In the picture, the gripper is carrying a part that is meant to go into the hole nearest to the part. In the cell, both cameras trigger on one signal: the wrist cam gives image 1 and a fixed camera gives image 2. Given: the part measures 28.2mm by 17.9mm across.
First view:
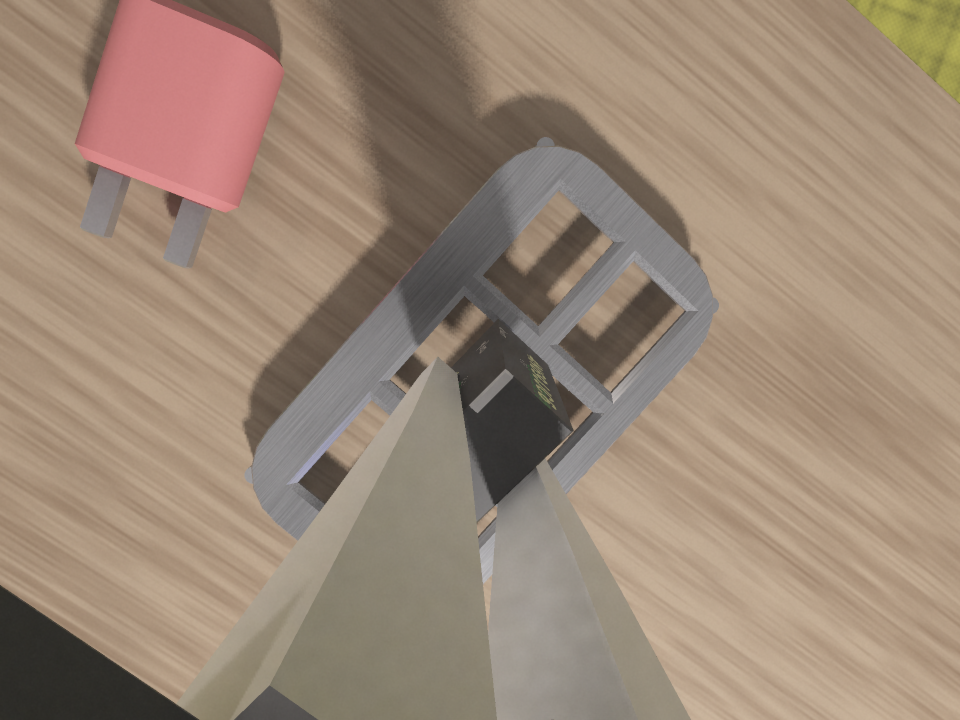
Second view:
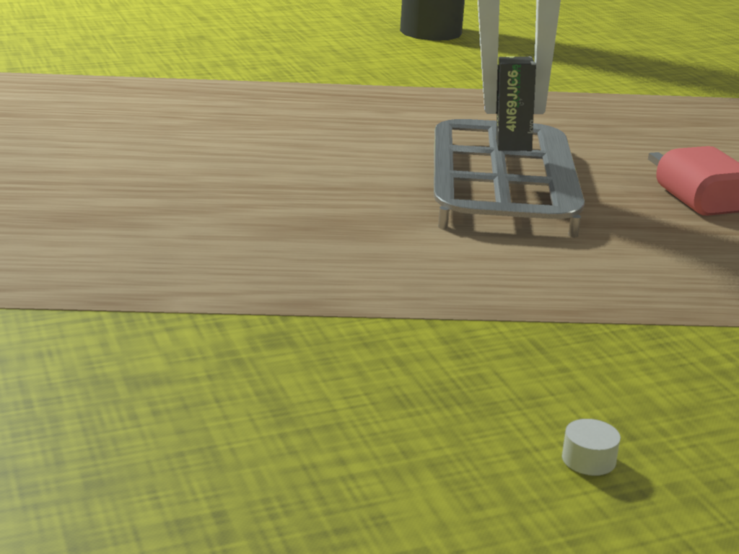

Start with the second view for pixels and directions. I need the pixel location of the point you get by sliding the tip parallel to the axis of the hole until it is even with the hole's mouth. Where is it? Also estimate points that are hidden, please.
(511, 164)
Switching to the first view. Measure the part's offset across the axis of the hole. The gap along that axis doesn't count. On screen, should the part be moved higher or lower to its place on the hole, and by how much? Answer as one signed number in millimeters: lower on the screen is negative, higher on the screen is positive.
+2.9 mm
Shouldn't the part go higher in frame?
Yes
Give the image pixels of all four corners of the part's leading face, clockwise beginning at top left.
(498, 320), (545, 364), (473, 435), (426, 394)
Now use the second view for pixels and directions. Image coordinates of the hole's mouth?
(525, 163)
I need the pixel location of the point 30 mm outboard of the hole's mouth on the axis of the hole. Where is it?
(531, 110)
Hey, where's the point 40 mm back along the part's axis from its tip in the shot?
(516, 70)
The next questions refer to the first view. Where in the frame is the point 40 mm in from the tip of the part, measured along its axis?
(487, 440)
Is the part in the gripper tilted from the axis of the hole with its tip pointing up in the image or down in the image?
up
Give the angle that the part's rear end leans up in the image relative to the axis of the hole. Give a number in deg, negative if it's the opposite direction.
-9
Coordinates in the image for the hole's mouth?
(455, 363)
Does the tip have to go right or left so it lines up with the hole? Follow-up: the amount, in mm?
left, 7.8 mm
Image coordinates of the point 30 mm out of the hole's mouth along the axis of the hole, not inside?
(458, 380)
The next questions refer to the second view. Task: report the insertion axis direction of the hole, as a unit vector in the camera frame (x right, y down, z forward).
[-0.05, 0.89, 0.45]
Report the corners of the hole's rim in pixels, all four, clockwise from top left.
(504, 151), (543, 154), (547, 175), (507, 172)
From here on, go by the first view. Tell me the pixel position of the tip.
(485, 379)
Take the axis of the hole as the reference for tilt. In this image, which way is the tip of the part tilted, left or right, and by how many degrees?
Right, 4 degrees
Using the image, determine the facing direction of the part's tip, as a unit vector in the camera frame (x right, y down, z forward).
[0.00, -0.27, 0.96]
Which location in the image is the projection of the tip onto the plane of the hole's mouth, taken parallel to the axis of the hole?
(483, 374)
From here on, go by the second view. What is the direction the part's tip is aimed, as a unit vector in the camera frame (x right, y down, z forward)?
[0.00, 0.95, 0.30]
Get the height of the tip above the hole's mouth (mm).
10.4 mm
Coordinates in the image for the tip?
(513, 146)
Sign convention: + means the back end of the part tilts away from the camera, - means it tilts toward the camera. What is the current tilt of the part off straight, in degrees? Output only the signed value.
+9
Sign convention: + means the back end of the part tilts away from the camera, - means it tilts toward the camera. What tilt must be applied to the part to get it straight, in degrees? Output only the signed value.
-9
